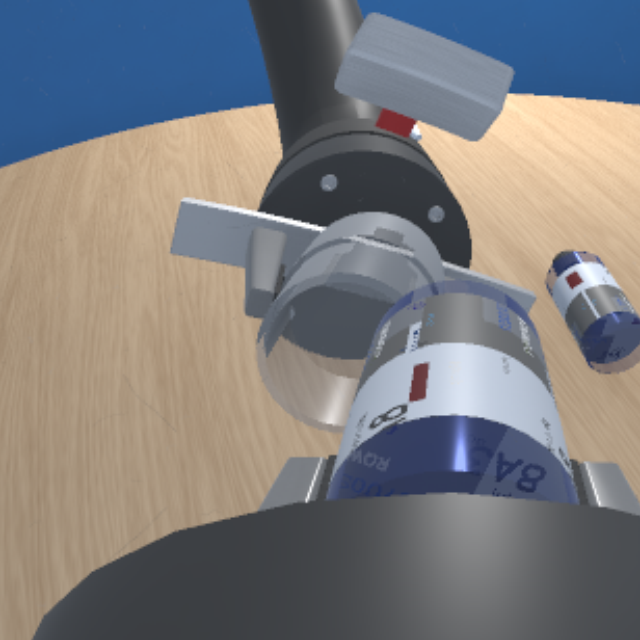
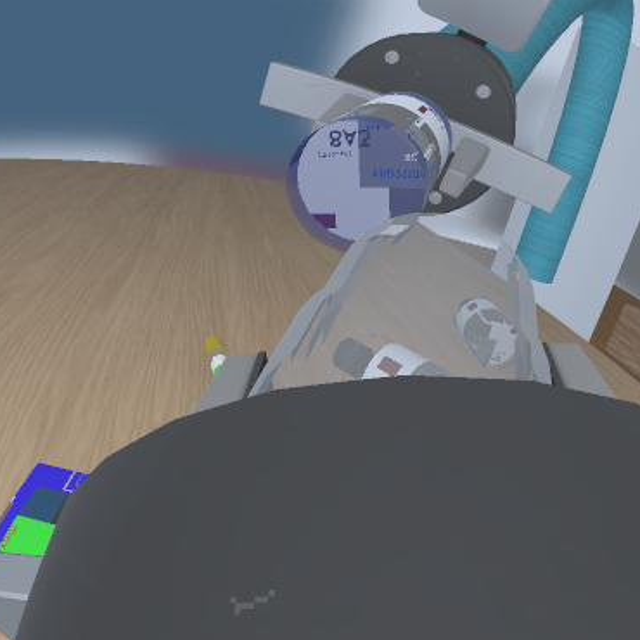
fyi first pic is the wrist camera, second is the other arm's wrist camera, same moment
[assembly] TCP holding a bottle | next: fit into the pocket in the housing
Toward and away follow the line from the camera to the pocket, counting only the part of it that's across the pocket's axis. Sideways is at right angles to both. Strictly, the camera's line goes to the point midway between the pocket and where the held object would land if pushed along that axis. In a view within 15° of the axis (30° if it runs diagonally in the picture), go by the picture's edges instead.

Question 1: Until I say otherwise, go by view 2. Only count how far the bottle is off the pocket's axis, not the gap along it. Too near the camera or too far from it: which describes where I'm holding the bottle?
Too near the camera.

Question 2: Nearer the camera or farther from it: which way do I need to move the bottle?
Farther from it.
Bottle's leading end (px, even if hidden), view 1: (456, 355)
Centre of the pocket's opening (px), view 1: (342, 358)
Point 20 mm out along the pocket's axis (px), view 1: (327, 402)
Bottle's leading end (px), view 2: (351, 191)
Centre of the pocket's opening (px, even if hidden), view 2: (432, 308)
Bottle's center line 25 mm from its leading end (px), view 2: (377, 163)
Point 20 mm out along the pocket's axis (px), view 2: (442, 265)
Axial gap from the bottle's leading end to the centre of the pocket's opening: 18.7 mm
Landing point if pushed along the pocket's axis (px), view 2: (325, 222)
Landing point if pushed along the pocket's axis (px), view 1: (456, 319)
